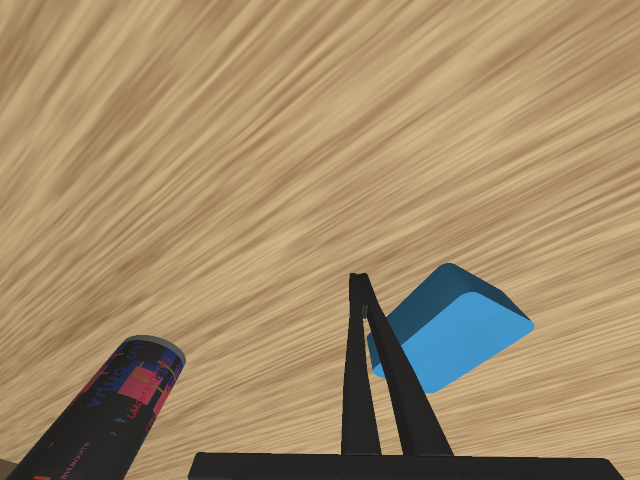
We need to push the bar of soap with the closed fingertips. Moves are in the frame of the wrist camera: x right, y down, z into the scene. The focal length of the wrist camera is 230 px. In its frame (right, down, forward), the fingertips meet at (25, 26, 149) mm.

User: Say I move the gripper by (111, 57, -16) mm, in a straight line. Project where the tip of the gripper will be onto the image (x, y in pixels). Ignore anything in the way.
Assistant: (556, 384)

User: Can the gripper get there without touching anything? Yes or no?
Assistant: No
